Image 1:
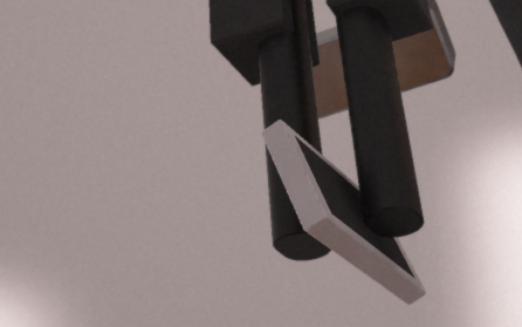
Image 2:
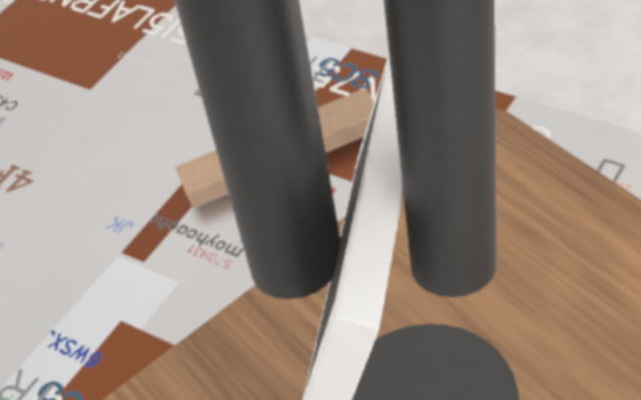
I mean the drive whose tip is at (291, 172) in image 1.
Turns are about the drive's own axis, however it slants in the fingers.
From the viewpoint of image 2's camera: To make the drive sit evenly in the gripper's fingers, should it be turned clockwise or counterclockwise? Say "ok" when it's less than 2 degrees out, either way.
Counterclockwise
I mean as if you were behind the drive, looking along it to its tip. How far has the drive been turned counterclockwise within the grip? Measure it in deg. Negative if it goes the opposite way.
-18.0
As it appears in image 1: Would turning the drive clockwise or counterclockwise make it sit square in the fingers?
Clockwise
